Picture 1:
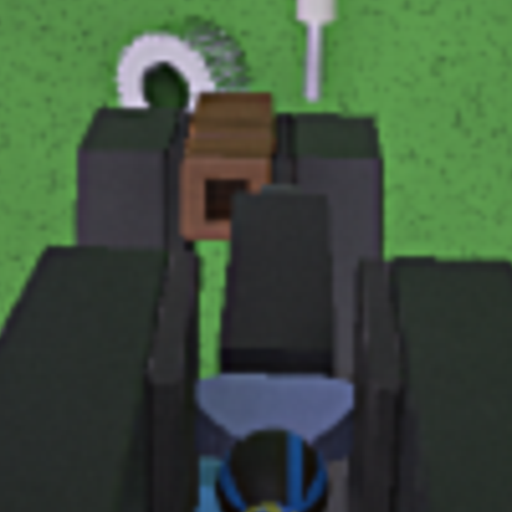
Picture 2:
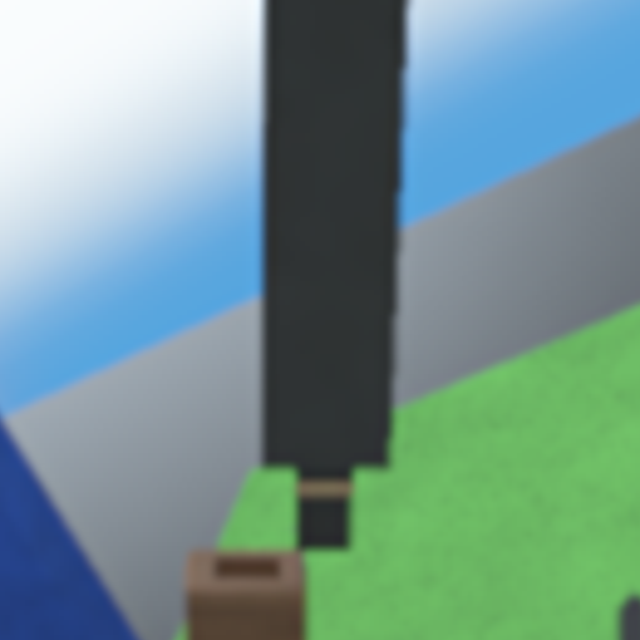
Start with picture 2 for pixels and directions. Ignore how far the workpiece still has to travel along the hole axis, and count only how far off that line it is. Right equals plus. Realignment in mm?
-4.8 mm

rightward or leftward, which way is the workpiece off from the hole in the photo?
rightward
